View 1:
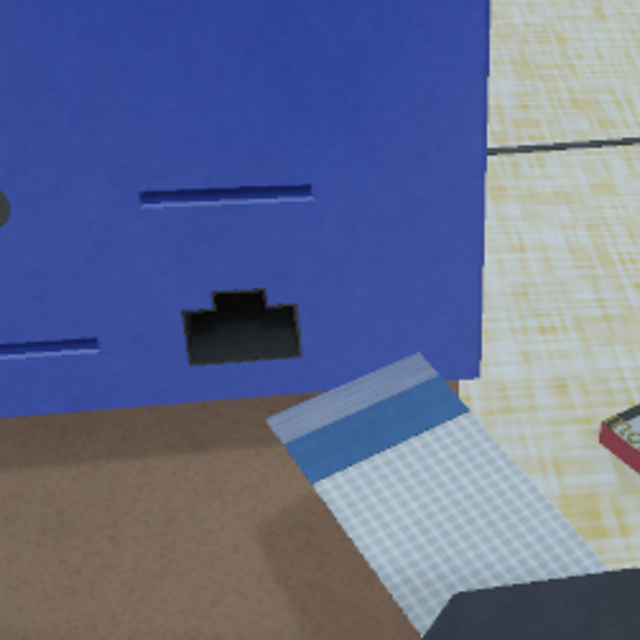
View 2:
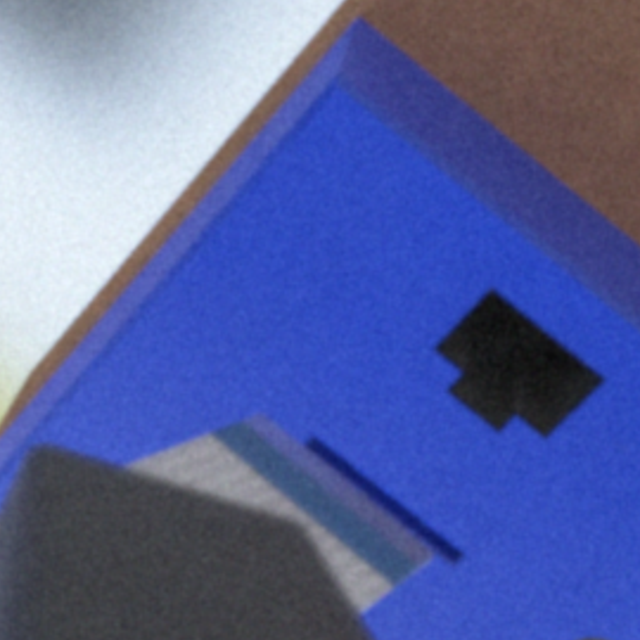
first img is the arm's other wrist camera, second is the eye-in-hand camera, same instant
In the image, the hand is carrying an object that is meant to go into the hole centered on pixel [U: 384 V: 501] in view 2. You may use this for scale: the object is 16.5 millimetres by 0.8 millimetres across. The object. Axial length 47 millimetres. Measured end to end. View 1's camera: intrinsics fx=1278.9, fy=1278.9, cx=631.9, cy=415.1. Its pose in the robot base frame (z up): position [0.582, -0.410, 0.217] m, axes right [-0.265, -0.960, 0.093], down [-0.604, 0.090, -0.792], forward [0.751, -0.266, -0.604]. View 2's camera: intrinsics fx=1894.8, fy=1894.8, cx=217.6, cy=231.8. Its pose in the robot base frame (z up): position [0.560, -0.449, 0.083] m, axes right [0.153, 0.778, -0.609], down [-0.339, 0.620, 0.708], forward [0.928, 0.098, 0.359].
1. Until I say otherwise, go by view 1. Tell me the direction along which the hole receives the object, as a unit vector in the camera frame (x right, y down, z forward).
[-0.27, -0.60, 0.75]

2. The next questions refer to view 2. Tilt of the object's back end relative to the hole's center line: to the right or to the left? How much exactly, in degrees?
Left, 16°

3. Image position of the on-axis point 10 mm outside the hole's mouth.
(375, 559)

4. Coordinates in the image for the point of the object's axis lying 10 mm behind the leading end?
(297, 511)

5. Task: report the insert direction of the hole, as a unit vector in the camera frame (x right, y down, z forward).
[0.15, -0.34, 0.93]

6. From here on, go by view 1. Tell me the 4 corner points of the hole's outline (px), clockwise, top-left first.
(140, 193), (311, 186), (312, 198), (142, 205)

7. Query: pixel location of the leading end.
(345, 387)

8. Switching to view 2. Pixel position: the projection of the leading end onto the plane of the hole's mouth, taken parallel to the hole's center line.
(368, 361)

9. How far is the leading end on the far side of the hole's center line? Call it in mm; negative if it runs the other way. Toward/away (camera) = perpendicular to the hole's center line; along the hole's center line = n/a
-12.9

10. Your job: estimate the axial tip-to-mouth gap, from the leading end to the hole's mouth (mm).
22.8 mm

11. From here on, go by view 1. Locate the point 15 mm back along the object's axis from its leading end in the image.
(420, 480)

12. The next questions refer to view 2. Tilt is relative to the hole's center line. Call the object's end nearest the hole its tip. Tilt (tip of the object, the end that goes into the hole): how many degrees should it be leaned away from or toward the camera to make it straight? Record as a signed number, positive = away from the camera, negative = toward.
-14°

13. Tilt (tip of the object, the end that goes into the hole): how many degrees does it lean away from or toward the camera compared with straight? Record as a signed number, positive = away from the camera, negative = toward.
14°

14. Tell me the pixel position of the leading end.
(344, 486)

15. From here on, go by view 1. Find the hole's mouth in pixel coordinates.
(228, 195)

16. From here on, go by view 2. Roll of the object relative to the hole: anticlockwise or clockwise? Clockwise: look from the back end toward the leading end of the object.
Anticlockwise

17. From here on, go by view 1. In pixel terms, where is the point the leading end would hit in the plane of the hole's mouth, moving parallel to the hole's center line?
(325, 267)

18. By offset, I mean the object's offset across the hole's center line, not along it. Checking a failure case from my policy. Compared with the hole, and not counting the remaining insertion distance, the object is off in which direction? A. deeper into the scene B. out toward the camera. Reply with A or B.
A

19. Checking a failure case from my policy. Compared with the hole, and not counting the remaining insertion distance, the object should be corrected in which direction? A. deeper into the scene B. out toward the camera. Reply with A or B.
B
